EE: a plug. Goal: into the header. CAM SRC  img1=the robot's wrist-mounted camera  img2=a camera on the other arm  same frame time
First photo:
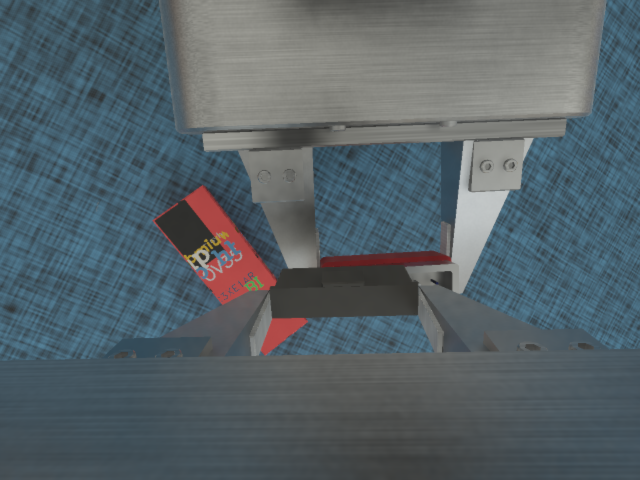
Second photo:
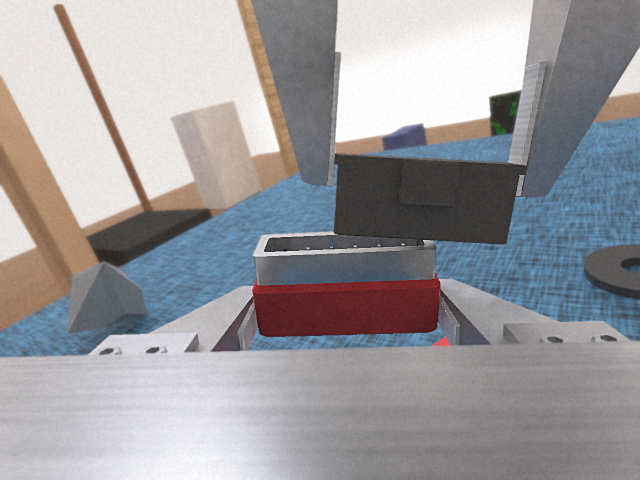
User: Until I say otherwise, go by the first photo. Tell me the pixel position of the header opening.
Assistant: (394, 287)
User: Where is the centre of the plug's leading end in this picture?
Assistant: (342, 278)
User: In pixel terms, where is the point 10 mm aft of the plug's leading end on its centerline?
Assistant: (343, 291)
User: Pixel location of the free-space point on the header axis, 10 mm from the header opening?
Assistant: (402, 294)
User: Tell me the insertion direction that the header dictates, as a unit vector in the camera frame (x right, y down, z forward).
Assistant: [-0.06, -0.10, 0.99]
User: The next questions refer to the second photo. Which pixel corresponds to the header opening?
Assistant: (343, 241)
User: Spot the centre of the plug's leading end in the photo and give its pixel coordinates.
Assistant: (416, 235)
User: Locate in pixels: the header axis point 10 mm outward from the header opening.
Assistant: (341, 203)
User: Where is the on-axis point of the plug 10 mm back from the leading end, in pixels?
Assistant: (421, 193)
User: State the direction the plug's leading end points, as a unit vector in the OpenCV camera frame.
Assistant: [-0.05, 0.96, 0.27]
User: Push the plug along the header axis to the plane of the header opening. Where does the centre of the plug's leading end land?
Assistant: (415, 246)
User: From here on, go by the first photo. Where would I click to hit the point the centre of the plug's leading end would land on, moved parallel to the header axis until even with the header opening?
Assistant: (341, 277)
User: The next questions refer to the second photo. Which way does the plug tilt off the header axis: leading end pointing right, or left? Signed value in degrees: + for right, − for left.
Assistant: -5
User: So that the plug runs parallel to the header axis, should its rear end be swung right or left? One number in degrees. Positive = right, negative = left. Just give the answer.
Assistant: -5
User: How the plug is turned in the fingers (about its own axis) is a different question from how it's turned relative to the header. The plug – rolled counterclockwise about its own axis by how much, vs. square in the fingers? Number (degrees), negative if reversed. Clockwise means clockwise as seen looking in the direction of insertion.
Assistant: 0
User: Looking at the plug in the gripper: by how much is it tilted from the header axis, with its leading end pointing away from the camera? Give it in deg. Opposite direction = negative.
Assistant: -10
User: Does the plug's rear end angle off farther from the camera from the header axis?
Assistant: Yes
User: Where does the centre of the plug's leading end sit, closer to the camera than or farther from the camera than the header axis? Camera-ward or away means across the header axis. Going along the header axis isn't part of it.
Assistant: Closer
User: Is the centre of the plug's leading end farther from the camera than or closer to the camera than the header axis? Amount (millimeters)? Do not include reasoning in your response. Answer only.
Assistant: 2.7 mm closer
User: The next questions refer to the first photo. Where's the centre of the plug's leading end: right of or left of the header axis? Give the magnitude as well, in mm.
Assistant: 17.5 mm left
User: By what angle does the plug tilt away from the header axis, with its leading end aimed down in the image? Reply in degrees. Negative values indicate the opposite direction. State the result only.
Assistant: -9
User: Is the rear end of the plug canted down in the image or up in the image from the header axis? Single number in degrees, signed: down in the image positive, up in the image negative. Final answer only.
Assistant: 9
